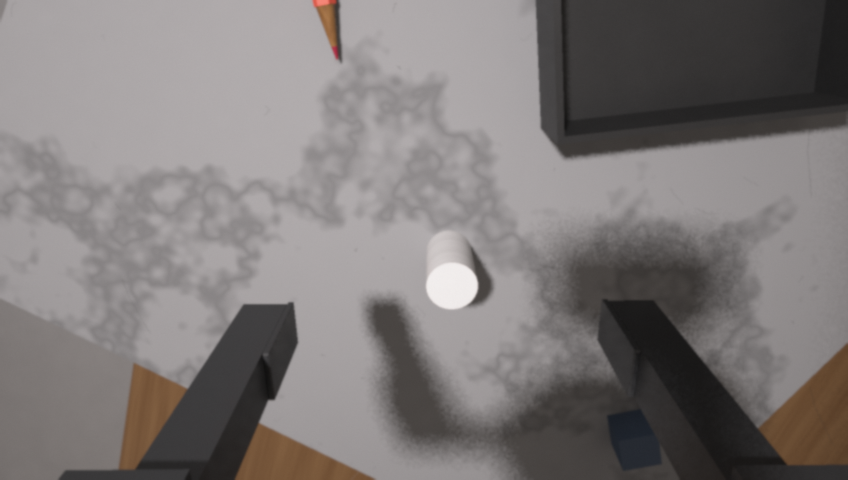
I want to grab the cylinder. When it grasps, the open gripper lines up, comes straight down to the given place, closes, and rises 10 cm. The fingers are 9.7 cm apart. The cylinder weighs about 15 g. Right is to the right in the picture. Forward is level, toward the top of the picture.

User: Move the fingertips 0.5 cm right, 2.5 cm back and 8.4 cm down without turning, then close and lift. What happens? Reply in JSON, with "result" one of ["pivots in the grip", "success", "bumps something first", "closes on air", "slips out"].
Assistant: {"result": "success"}

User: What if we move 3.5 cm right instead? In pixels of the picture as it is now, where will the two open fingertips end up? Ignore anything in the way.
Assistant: [406, 322] and [710, 319]

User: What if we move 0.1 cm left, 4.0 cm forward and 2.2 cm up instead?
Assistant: [262, 227] and [637, 223]

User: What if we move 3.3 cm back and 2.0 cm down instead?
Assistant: [315, 371] and [573, 369]

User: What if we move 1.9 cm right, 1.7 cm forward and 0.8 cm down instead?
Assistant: [357, 264] and [657, 261]

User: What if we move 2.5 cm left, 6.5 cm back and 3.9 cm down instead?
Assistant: [269, 409] and [496, 407]

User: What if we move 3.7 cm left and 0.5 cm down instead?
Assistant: [188, 313] and [481, 310]

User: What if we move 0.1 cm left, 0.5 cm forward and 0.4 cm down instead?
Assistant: [294, 302] and [594, 299]

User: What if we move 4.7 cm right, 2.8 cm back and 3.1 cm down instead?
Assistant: [439, 345] and [688, 343]
